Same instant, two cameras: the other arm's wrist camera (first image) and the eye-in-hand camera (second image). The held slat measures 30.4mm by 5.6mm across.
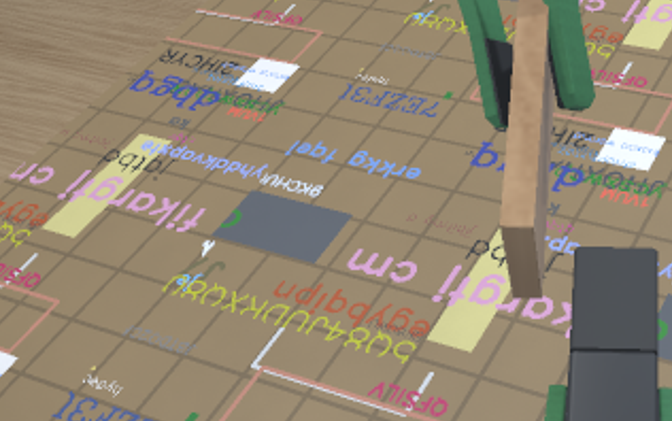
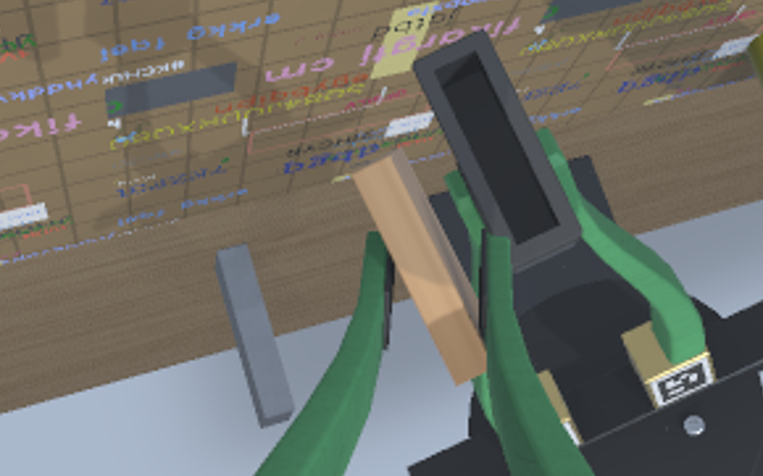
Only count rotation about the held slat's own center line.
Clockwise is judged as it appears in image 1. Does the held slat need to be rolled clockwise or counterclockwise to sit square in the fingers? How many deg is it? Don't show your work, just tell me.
29 degrees counterclockwise
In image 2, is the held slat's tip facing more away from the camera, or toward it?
away
